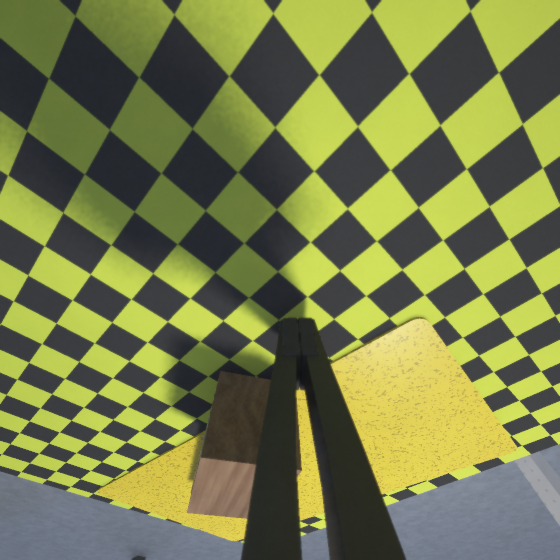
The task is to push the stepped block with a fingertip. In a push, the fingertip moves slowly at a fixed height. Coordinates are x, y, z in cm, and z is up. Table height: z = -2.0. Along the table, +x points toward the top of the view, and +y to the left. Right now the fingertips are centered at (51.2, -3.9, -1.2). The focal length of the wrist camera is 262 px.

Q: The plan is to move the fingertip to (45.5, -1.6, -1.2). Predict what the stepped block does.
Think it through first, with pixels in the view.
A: The push goes from (296, 335) to (260, 397).
In the view, it goes mostly down.
The center of mass is at (239, 450). Projected to the push's height, it's at (242, 429).
The push's line passes through the center of mass.
Pushing down, through the center of mass, slides it with almost no turn.
Answer: It slides along with almost no turn.

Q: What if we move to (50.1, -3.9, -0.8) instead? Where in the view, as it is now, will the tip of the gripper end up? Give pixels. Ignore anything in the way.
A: (296, 355)

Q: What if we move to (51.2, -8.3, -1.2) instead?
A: (373, 334)

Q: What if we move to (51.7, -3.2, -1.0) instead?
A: (284, 332)

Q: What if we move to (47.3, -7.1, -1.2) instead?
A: (344, 380)
